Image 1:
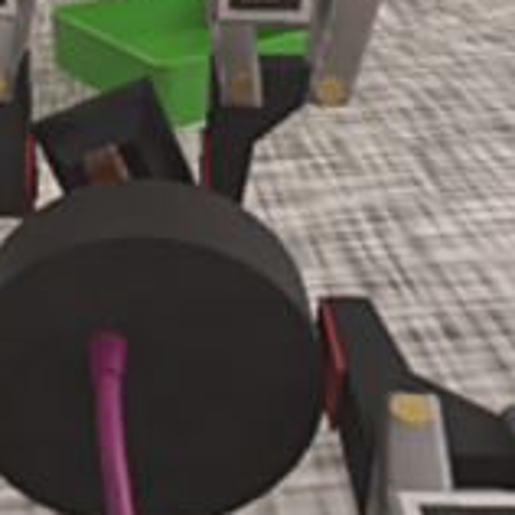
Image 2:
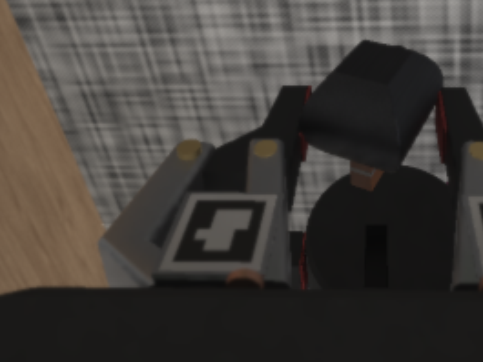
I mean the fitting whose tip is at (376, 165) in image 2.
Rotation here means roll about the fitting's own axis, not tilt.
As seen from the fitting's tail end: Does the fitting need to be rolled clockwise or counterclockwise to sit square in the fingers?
Counterclockwise

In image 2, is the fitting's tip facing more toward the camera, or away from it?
Away
